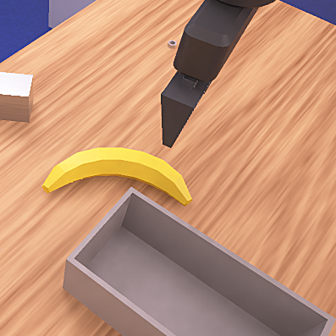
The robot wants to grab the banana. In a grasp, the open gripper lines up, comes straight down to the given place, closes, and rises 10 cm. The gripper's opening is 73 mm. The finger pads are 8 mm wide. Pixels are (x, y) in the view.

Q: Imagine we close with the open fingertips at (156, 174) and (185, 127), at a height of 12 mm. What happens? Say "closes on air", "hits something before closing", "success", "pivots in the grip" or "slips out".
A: hits something before closing
